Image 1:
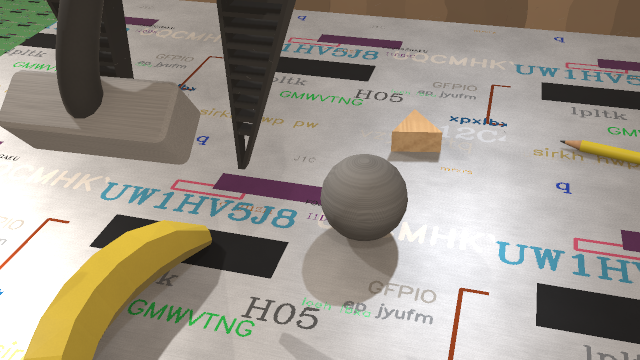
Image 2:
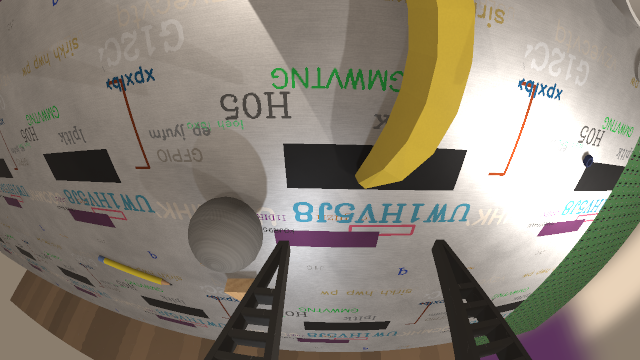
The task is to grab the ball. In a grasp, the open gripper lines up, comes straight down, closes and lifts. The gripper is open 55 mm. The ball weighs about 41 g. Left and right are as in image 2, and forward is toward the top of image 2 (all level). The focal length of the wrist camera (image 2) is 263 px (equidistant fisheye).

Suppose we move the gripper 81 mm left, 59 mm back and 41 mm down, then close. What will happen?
It's held firmly, and lifts cleanly.
